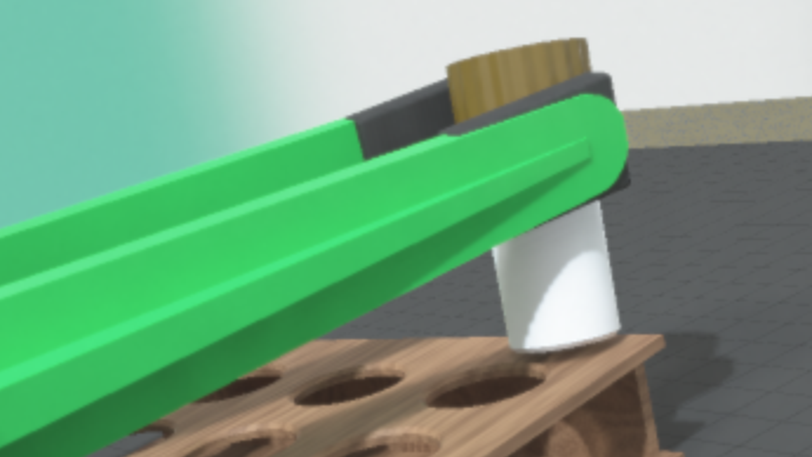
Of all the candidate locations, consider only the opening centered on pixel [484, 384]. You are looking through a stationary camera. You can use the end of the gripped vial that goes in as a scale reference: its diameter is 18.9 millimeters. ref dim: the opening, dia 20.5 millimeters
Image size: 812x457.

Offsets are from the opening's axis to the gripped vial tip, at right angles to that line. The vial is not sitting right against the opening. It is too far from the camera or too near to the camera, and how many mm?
Too far from the camera, by 10 mm.
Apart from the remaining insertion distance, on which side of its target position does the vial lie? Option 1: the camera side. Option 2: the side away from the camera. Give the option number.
2
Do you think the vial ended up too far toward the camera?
No
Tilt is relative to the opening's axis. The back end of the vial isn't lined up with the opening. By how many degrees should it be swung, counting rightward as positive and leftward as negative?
-2°
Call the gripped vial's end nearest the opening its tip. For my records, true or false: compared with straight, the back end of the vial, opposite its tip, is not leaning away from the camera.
False
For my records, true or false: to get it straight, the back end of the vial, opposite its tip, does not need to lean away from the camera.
True
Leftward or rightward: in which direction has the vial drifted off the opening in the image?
Rightward
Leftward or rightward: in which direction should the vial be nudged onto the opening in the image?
Leftward
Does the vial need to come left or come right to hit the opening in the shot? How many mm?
Left, 15 mm
